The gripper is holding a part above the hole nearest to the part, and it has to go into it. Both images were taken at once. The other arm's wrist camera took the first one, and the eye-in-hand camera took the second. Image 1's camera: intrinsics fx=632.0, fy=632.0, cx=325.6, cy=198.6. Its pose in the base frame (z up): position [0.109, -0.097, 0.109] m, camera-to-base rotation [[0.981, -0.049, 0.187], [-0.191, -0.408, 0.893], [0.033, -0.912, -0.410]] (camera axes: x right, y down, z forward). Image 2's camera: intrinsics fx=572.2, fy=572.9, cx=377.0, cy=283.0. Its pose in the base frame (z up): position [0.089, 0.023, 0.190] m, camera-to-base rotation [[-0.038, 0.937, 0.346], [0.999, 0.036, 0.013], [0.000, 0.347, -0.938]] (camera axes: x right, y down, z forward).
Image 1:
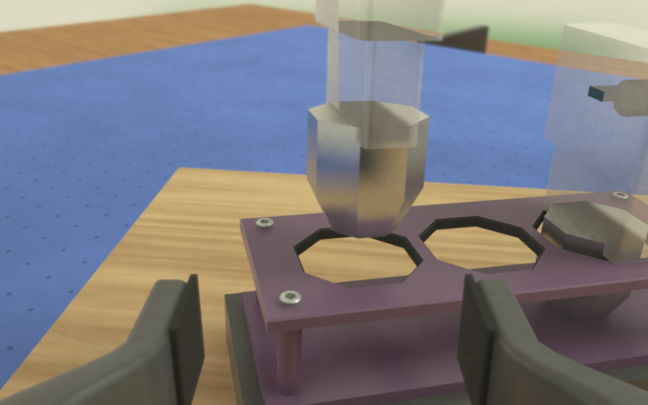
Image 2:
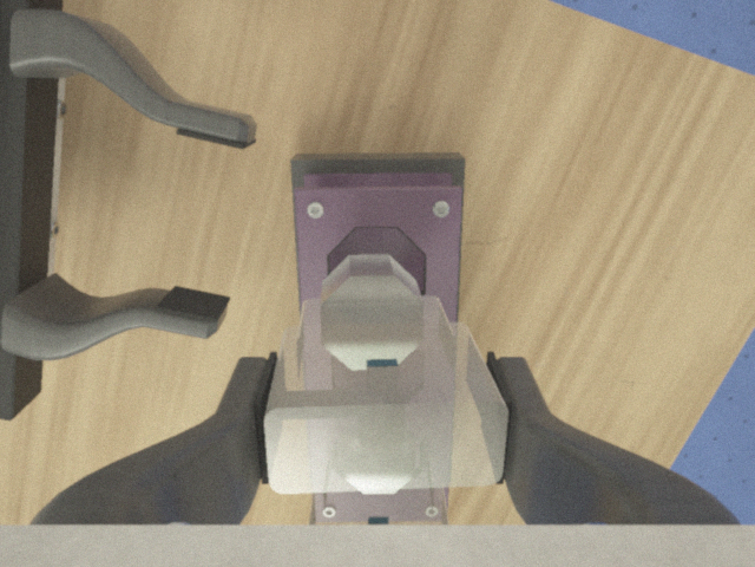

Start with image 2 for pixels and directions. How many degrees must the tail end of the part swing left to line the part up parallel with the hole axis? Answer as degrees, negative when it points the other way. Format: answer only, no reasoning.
+3.4
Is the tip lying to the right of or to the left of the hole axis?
Left
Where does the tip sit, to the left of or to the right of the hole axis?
Left
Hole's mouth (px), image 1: [357, 253]
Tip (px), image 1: [362, 224]
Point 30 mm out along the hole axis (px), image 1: [365, 127]
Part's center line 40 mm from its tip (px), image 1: [371, 36]
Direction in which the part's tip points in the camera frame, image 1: [-0.03, 0.93, 0.35]
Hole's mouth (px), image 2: [376, 274]
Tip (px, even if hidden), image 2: [367, 285]
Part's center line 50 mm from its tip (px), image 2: [379, 381]
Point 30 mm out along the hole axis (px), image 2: [376, 318]
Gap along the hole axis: 0.0087 m
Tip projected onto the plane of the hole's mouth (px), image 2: [368, 274]
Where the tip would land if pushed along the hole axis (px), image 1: [360, 259]
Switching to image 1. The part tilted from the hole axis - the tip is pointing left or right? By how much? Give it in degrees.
Right, 0.7 degrees
